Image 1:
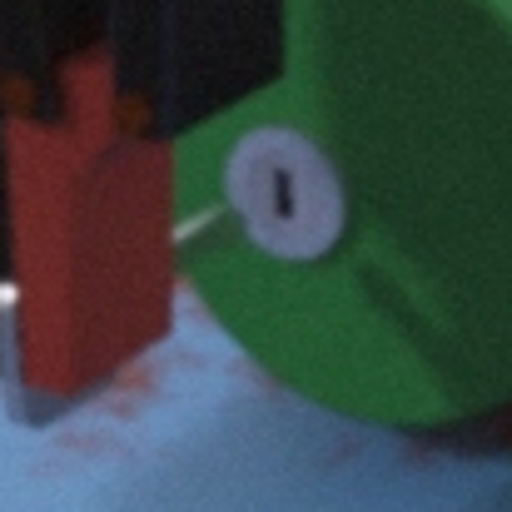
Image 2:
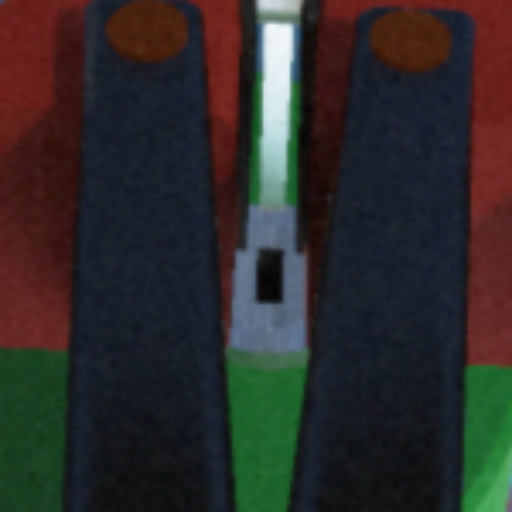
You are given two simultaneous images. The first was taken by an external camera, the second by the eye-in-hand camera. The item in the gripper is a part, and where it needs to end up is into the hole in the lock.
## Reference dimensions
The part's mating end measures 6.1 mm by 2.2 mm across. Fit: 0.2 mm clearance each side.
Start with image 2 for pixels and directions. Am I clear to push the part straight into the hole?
Yes. It's lined up and straight, so slide it straight in.
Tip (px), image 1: (240, 219)
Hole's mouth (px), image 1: (283, 194)
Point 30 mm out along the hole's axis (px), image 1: (149, 276)
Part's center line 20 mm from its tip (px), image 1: (149, 275)
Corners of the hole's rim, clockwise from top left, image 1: (274, 168), (291, 172), (292, 219), (276, 216)
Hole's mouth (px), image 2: (269, 275)
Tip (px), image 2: (272, 203)
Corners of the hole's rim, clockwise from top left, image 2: (257, 247), (284, 248), (282, 304), (254, 303)
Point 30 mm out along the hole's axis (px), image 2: (278, 36)
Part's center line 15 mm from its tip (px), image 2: (276, 81)
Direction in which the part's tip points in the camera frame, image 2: [-0.03, 0.81, 0.58]
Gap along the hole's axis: 10.0 mm
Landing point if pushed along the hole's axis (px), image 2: (269, 277)
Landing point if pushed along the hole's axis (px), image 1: (283, 193)
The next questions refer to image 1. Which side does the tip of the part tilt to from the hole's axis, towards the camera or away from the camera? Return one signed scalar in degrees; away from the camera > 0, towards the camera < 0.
0
